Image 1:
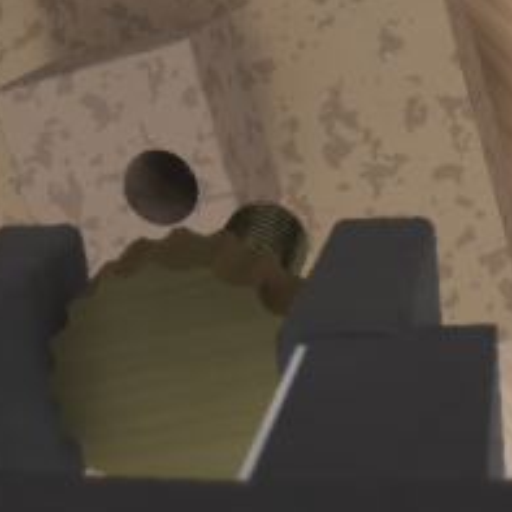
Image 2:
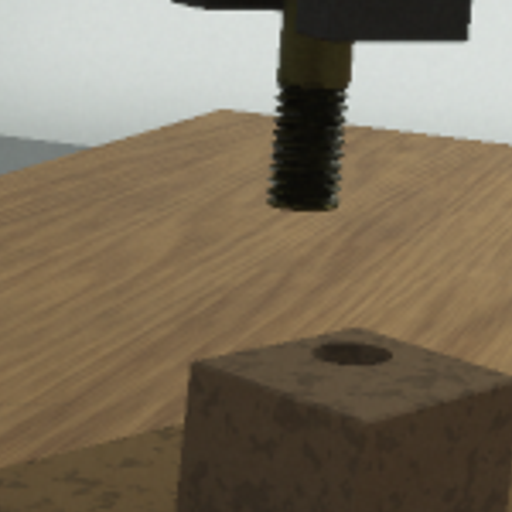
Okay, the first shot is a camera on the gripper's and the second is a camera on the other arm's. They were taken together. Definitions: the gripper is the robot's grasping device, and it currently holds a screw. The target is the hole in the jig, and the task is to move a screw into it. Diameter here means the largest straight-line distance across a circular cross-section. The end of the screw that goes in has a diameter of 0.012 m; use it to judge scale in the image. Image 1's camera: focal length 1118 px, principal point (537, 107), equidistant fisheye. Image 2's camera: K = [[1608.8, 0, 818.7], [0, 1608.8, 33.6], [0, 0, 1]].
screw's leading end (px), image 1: (267, 241)
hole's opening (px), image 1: (160, 188)
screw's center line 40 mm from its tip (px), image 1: (195, 376)
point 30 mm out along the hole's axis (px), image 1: (90, 257)
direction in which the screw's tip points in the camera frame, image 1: [-0.04, -0.23, 0.97]
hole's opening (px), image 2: (352, 353)
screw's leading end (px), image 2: (302, 205)
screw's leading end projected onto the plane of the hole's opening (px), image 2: (291, 318)
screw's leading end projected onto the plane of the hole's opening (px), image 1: (294, 197)
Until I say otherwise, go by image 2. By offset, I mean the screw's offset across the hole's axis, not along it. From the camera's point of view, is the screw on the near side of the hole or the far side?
The far side.
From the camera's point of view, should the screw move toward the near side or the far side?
Toward the near side.
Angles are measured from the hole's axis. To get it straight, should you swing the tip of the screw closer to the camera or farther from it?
farther
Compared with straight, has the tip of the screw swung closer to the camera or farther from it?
closer
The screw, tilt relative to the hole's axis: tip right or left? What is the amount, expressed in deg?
right, 1°
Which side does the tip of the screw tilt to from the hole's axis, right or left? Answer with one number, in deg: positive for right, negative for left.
1
